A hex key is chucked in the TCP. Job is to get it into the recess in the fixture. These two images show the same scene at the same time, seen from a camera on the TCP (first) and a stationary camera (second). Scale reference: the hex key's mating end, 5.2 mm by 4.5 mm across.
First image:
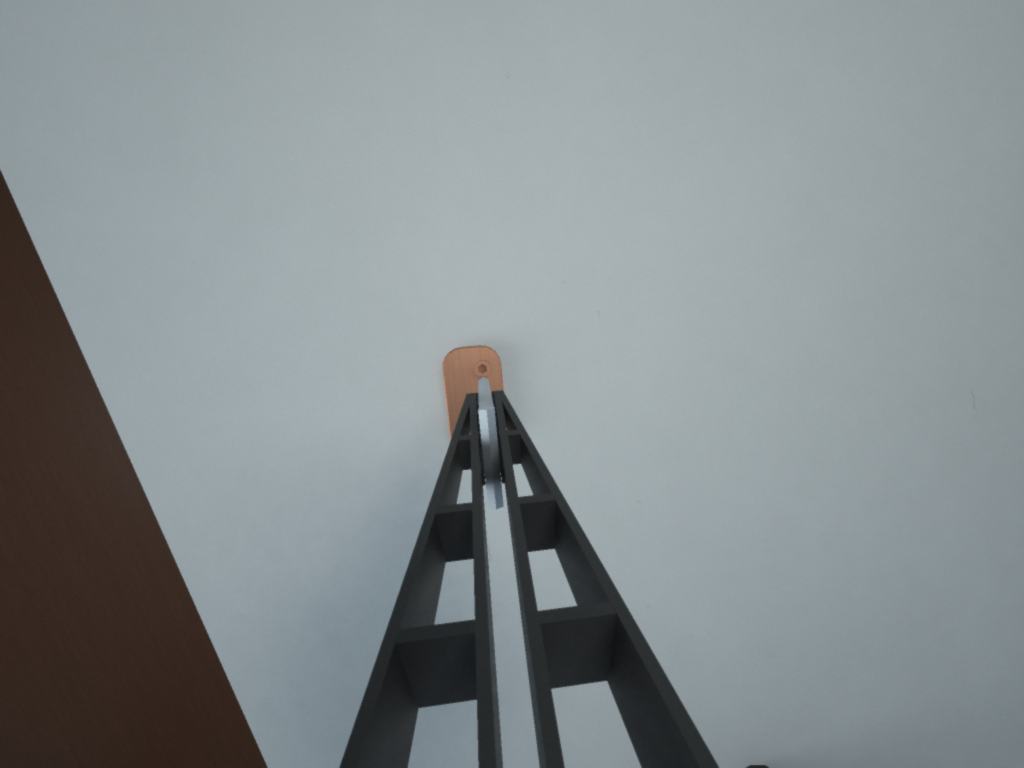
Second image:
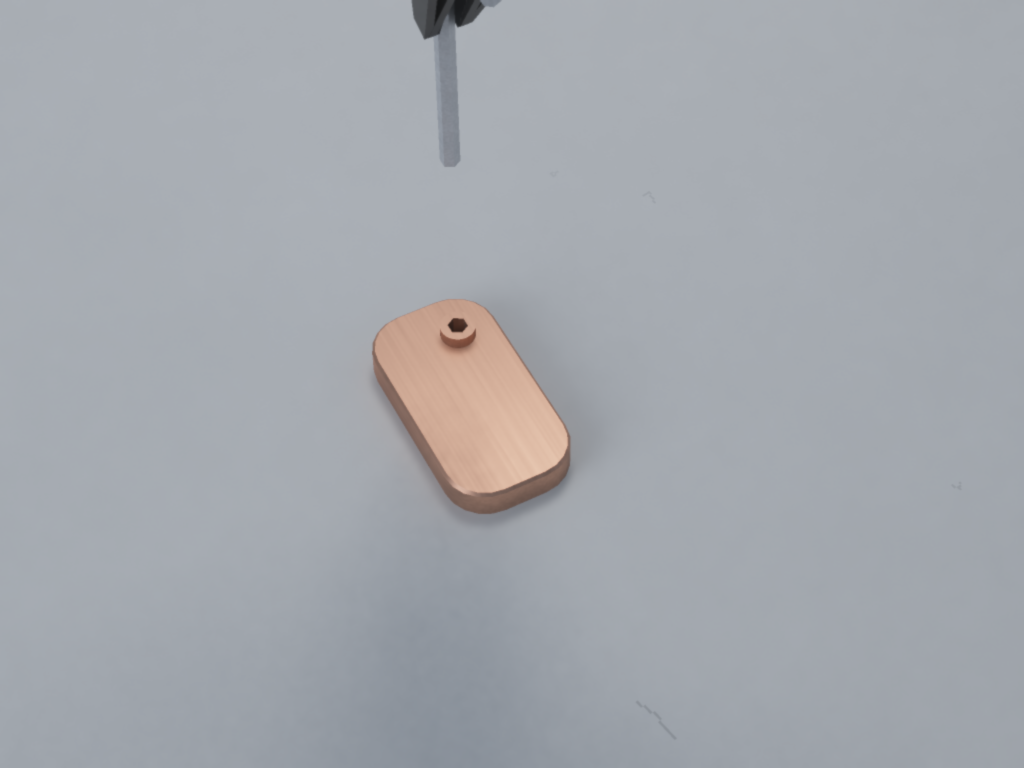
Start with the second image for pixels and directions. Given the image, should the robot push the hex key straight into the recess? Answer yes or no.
Yes. It's lined up and straight, so slide it straight in.
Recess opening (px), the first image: (482, 368)
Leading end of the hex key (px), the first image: (483, 382)
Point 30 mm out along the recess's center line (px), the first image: (482, 374)
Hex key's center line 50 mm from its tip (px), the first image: (485, 402)
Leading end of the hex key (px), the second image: (450, 161)
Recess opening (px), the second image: (457, 325)
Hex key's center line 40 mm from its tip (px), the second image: (444, 42)
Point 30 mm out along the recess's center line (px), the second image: (454, 253)
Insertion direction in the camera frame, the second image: [0.01, 0.60, 0.80]
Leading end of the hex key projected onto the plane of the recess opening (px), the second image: (457, 325)
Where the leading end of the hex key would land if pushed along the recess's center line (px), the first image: (482, 368)
